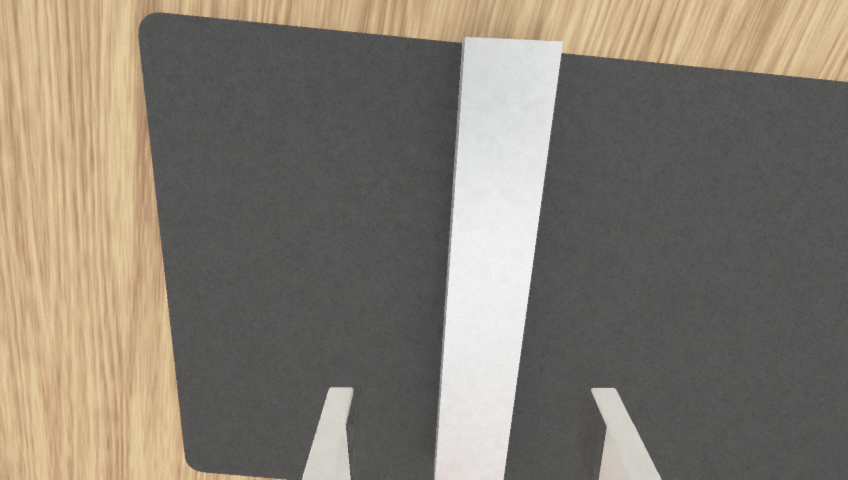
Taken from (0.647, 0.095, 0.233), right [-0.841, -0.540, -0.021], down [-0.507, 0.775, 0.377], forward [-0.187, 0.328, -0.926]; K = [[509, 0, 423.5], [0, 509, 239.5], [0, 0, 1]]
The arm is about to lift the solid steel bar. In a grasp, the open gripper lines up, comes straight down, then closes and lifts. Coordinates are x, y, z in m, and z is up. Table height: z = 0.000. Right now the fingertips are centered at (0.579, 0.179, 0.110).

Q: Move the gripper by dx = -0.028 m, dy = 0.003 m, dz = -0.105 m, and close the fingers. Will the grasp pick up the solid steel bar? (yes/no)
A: yes

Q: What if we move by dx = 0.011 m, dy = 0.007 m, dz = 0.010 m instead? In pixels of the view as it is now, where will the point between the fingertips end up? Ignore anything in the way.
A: (426, 438)

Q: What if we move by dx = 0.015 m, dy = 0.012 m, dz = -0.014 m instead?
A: (411, 388)
